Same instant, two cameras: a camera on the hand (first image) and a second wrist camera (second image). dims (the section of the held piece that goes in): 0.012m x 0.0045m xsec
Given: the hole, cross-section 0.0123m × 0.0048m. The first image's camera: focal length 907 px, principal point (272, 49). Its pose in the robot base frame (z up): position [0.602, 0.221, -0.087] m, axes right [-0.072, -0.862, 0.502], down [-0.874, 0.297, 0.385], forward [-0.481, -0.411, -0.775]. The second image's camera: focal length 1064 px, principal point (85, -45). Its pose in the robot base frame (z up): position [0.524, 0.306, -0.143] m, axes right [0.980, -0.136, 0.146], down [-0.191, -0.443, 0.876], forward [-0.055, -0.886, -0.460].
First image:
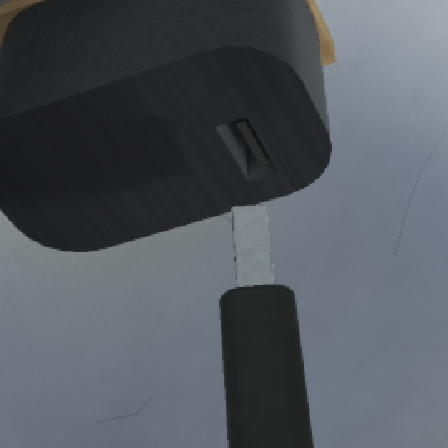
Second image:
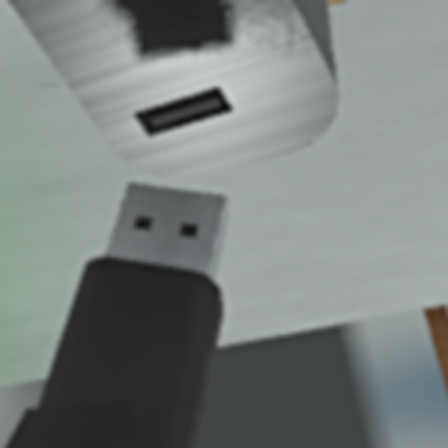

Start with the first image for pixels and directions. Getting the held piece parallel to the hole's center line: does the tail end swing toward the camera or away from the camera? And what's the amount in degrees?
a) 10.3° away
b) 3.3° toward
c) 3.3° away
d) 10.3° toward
d
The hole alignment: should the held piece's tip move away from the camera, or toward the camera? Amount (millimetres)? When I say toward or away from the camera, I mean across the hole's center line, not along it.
0.0 mm
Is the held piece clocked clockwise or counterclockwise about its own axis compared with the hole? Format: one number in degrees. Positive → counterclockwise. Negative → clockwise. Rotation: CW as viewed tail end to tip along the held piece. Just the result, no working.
-21.5
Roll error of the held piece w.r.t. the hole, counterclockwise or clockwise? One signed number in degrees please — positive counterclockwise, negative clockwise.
-21.5
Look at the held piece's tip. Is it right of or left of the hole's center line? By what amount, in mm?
0.1 mm right
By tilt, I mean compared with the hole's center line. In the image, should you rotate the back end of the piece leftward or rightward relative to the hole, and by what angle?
Leftward, 3.7°
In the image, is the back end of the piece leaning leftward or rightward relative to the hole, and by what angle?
Rightward, 3.7°
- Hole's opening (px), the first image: (247, 149)
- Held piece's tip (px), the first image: (249, 227)
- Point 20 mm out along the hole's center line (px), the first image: (249, 259)
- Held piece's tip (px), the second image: (178, 199)
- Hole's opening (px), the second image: (183, 112)
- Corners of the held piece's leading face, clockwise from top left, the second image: (127, 180), (228, 194), (230, 218), (131, 204)
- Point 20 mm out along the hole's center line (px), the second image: (176, 234)
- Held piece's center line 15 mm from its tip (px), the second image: (148, 310)
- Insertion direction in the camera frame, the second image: [0.11, -0.58, 0.81]
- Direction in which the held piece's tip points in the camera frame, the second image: [0.28, -0.62, 0.73]
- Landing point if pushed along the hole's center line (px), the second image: (183, 112)
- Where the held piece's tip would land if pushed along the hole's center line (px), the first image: (247, 149)
